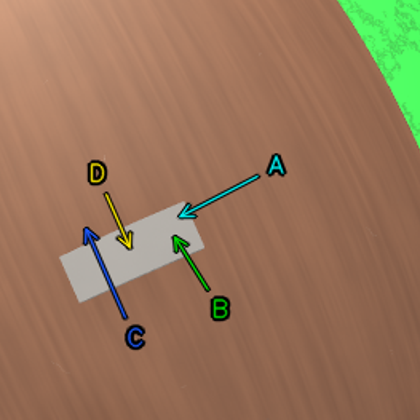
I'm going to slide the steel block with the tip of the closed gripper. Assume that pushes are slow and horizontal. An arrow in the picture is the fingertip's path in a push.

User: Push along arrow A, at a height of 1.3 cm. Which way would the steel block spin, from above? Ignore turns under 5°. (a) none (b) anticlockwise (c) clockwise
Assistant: a
